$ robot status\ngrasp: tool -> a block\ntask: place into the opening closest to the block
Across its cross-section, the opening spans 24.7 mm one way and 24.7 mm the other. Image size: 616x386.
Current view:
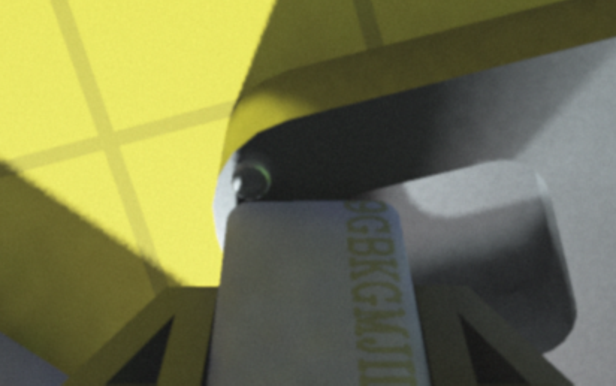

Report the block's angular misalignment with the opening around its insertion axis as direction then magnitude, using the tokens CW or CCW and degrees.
CW 14.8
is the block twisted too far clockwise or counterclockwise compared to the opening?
clockwise
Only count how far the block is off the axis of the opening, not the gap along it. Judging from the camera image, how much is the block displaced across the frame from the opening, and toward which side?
15.3 mm toward the left
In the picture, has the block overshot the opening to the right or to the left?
It has overshot to the left.
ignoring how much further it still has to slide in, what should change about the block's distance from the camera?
make it farther
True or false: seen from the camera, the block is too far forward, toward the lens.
True
